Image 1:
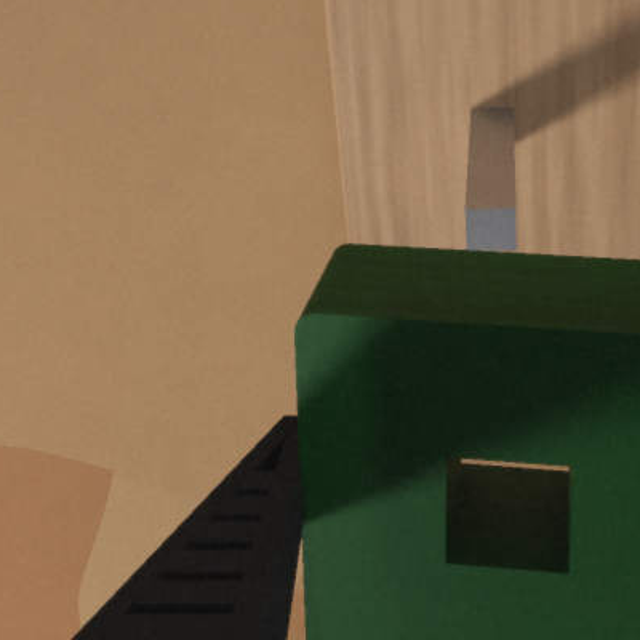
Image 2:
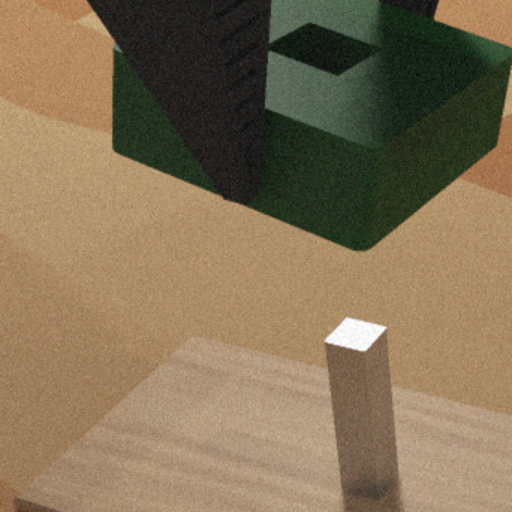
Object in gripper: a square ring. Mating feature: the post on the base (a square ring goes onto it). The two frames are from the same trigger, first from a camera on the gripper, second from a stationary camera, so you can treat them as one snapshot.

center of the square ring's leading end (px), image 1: [516, 420]
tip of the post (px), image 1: [491, 229]
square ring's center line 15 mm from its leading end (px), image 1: [509, 499]
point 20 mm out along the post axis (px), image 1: [489, 308]
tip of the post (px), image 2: [355, 334]
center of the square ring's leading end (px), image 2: [313, 146]
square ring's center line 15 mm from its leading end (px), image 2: [321, 64]
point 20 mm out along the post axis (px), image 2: [346, 240]
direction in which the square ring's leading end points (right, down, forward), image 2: [-0.16, 0.81, 0.56]
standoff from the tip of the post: 40 mm
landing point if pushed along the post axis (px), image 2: [335, 341]
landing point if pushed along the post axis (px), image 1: [512, 241]
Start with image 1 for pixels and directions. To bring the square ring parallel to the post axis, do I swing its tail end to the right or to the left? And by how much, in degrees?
right, 4°
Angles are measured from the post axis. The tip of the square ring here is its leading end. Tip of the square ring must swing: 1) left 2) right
1
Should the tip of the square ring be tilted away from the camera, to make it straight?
No
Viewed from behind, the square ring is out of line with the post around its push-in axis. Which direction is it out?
Clockwise
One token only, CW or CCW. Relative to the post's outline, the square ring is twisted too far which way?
CW
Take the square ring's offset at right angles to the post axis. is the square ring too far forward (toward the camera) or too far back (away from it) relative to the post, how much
too far back, 2 mm
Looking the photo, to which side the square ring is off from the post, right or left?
Right
